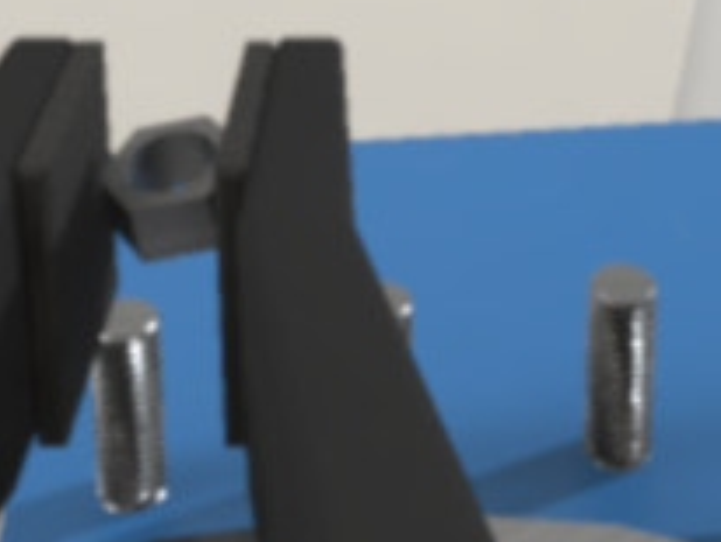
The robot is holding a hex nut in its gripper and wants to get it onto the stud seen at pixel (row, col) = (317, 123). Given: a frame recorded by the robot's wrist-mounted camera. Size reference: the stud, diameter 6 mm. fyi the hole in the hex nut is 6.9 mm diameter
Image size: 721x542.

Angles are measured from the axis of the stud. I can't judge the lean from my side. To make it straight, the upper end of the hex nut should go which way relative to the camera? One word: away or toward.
away
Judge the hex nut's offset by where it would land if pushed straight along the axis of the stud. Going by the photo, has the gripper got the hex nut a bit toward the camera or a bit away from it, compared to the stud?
A bit toward the camera, 10.0 mm.
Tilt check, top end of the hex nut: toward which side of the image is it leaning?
Left
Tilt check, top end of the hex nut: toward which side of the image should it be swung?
Right
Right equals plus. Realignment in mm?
-5.1 mm
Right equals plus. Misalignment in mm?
5.1 mm
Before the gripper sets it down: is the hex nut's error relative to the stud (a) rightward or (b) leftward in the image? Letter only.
a
